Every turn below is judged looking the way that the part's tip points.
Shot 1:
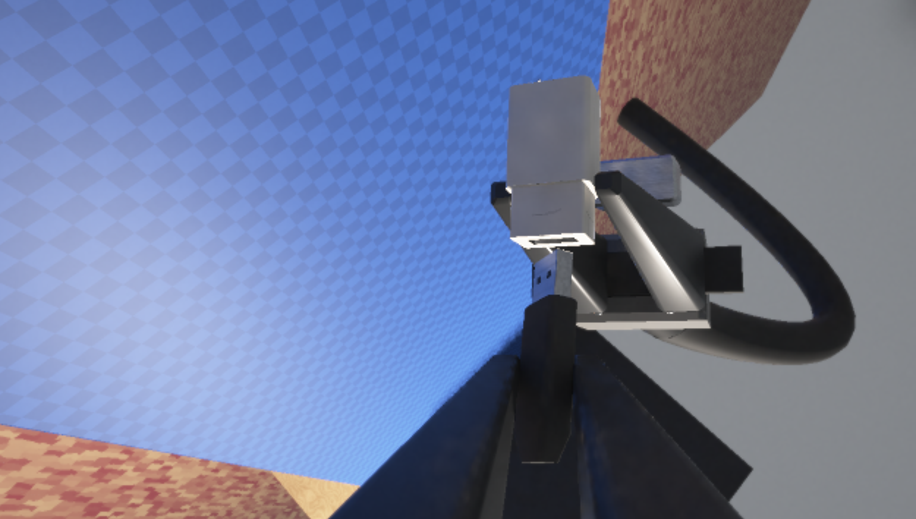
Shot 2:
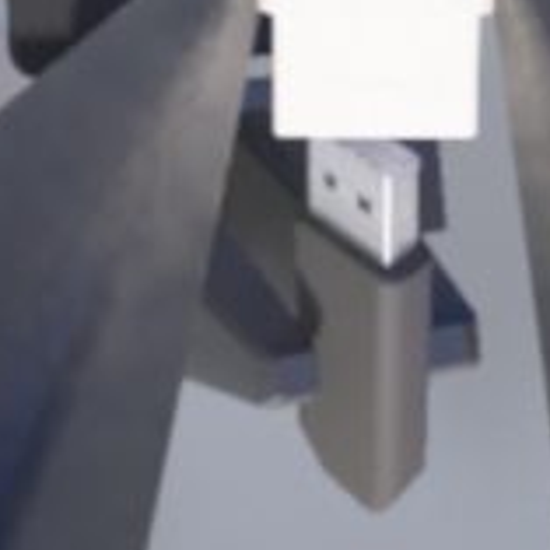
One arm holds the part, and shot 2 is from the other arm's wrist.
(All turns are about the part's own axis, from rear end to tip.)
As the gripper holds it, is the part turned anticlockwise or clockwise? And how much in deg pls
28 degrees clockwise
